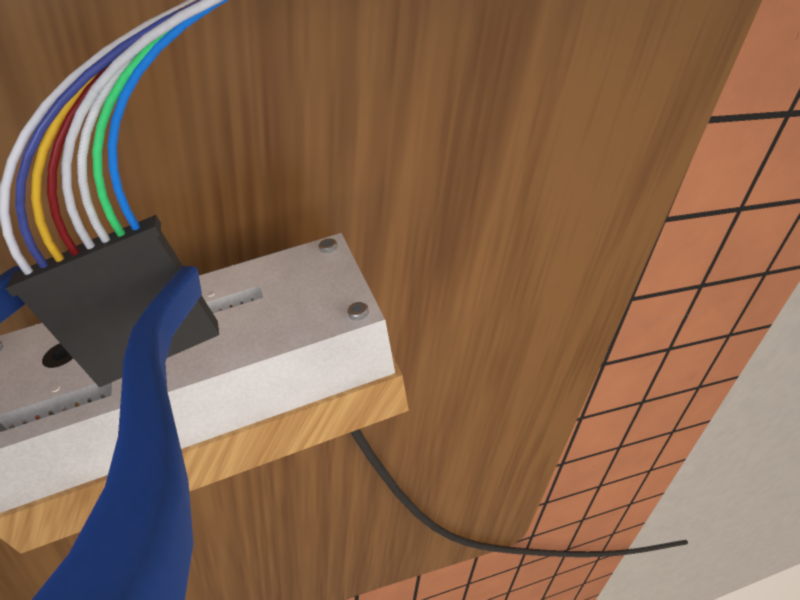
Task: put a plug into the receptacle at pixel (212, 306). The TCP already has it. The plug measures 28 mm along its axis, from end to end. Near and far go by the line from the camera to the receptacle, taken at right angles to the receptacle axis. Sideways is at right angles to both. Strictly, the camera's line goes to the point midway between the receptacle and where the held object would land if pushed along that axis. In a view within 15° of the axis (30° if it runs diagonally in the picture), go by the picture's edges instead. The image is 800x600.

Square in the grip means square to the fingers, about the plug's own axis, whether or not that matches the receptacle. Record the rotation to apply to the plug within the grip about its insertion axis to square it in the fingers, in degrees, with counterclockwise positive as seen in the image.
-19°
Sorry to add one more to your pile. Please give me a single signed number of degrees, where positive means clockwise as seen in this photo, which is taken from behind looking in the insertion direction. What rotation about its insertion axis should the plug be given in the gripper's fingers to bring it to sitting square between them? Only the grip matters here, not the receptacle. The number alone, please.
19
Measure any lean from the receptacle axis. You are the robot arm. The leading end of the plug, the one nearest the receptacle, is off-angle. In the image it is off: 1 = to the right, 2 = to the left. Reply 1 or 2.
1
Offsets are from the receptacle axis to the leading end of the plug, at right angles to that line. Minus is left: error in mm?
-15.6 mm
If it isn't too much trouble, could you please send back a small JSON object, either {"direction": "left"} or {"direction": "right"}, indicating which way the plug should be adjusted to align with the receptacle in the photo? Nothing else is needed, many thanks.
{"direction": "right"}
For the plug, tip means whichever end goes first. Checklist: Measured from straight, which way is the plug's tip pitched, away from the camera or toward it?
The tip is pitched 9° toward the camera.
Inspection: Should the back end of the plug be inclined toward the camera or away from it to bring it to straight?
The back end should be inclined 9° toward the camera.
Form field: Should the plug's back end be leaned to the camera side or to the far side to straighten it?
The back end should be leaned 9° to the camera side.
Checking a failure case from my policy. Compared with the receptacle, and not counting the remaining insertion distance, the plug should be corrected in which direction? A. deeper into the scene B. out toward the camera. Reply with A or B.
A
